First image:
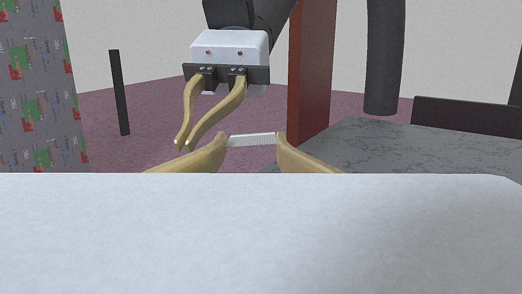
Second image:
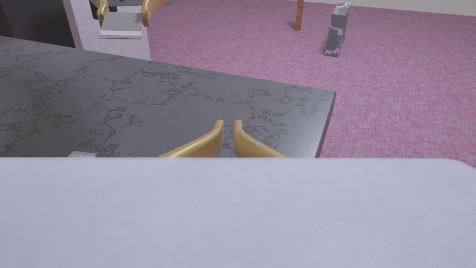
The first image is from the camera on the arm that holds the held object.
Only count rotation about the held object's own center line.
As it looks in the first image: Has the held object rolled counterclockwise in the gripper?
yes
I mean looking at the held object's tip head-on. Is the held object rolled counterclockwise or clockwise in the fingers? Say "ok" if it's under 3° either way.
clockwise
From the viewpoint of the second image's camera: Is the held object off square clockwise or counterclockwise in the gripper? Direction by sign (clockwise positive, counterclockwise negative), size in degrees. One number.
4
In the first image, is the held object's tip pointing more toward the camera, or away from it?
away
